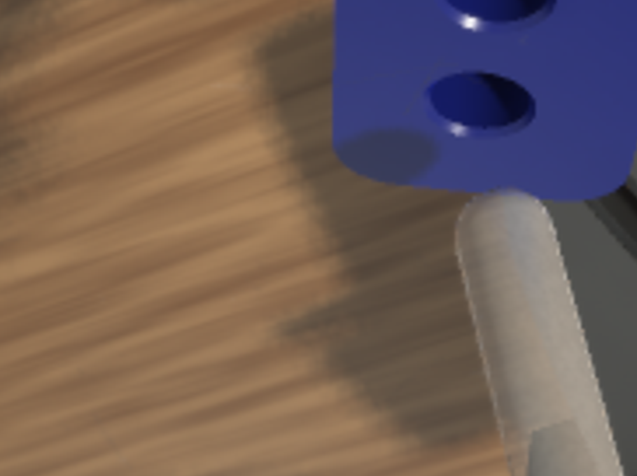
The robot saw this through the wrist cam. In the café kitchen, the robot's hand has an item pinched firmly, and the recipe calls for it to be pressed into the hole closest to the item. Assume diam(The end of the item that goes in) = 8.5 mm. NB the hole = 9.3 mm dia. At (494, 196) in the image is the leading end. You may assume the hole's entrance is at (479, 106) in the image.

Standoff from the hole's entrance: 11.1 mm
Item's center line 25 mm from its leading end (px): (561, 454)
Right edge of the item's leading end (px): (515, 193)
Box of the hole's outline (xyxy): [429, 76, 529, 134]
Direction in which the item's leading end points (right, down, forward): [-0.28, -0.75, 0.60]

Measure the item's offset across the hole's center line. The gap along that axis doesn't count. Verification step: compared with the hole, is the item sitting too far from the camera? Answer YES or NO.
NO

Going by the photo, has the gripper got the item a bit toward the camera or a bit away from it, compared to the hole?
A bit toward the camera, 2.3 mm.
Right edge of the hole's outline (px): (528, 110)
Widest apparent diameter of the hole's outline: 100 px
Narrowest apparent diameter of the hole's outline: 57 px

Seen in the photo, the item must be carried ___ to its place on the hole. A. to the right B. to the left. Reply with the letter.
B

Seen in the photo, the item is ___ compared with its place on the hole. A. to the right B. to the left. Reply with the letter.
A
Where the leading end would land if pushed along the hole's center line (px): (503, 94)
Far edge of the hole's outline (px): (476, 134)

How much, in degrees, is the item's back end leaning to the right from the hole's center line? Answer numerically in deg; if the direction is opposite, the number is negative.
+16.6
